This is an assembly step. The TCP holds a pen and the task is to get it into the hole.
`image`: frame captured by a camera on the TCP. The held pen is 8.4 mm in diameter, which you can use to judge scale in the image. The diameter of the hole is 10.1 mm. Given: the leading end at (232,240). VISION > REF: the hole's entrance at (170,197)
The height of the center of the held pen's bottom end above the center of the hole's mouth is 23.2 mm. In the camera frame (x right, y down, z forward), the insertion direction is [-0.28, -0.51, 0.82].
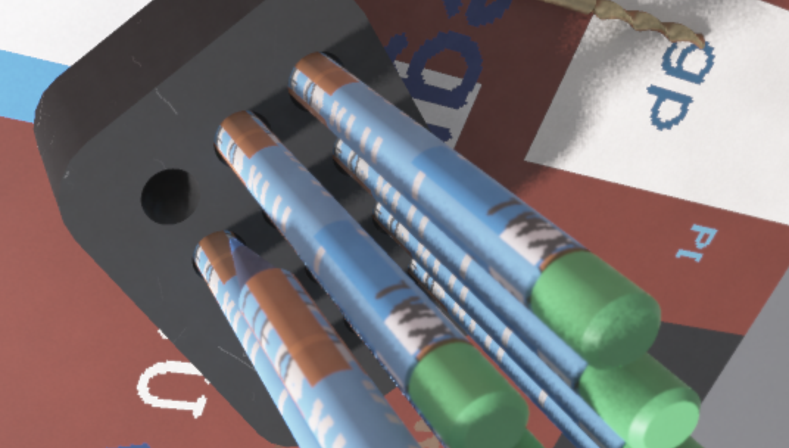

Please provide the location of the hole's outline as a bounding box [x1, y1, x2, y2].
[140, 168, 200, 224]
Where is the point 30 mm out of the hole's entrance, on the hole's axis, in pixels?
(222,284)
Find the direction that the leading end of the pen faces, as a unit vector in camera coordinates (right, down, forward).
[-0.28, -0.51, 0.82]
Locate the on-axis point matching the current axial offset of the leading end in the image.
(208,261)
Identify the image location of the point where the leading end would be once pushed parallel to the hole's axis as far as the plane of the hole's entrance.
(191,178)
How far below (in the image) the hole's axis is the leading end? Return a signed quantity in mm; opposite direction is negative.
-2.9
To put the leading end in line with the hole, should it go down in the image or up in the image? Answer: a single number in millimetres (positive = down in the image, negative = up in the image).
+2.9
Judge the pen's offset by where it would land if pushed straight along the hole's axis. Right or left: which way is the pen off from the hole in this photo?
It's off to the right.
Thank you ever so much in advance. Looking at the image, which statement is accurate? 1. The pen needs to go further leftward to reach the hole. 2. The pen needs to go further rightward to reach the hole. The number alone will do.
1
